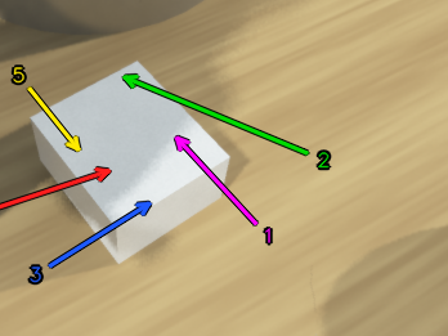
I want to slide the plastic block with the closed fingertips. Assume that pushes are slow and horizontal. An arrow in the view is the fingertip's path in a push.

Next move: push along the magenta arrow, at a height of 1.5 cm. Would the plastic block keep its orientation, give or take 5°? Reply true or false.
false
